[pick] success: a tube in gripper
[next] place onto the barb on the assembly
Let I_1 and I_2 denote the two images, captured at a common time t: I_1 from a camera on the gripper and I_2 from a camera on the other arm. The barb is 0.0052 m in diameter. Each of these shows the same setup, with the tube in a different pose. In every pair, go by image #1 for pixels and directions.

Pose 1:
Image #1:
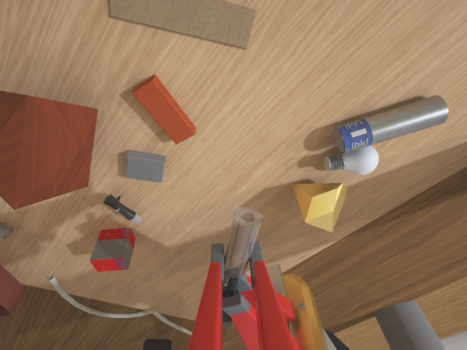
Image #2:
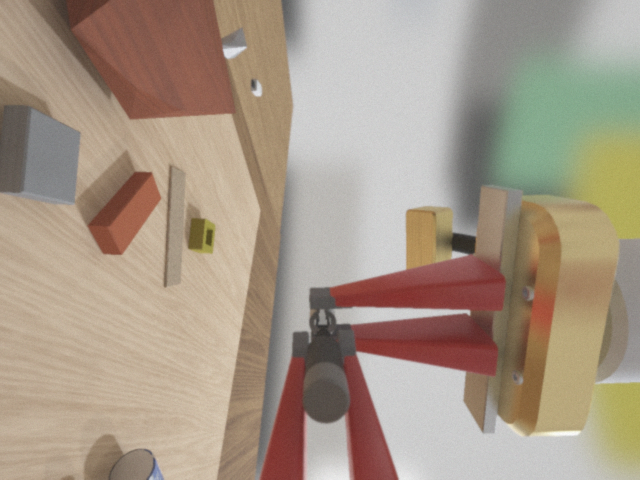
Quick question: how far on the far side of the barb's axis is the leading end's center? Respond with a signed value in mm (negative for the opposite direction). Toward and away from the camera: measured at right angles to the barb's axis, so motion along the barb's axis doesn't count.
-0.3
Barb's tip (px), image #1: (234, 276)
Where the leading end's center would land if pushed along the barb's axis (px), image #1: (232, 276)

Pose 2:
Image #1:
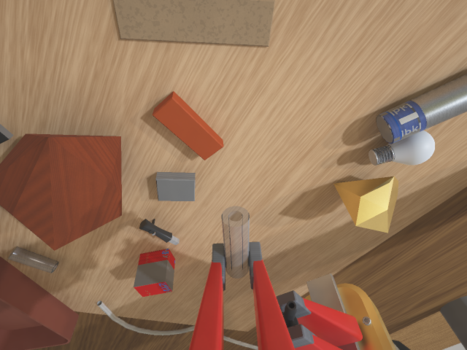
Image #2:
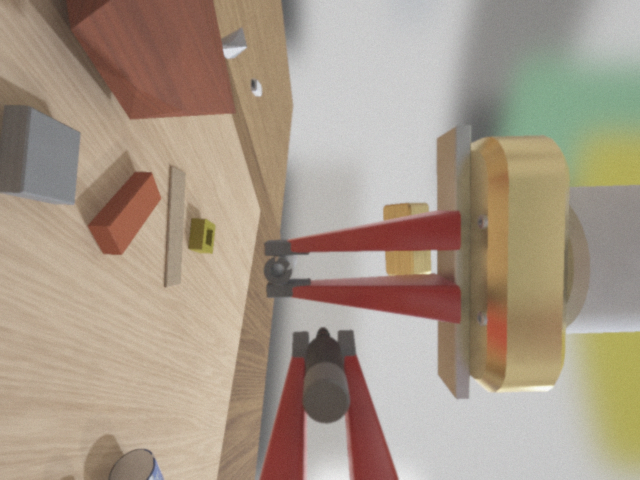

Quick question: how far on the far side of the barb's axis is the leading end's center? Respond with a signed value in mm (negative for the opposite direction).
+11.7
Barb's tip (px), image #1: (291, 305)
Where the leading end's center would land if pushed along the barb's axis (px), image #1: (237, 272)

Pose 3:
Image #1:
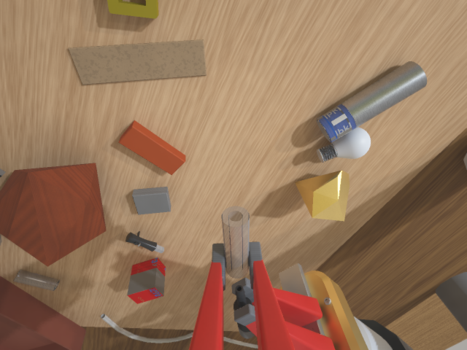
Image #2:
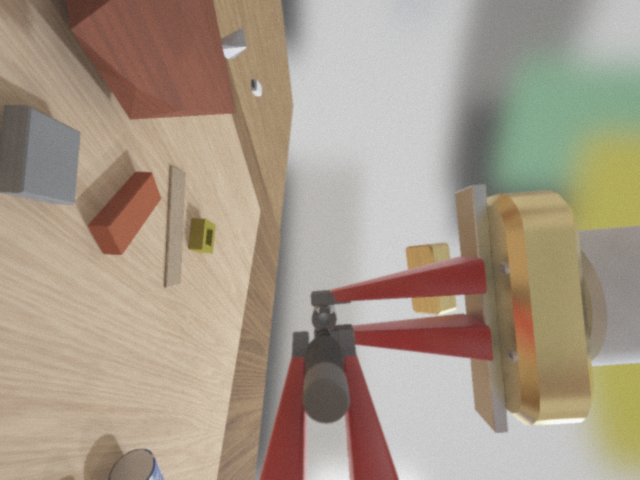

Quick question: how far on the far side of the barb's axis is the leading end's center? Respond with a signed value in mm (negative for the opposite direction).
-0.8
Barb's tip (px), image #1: (239, 288)
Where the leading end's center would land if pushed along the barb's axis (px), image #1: (241, 289)
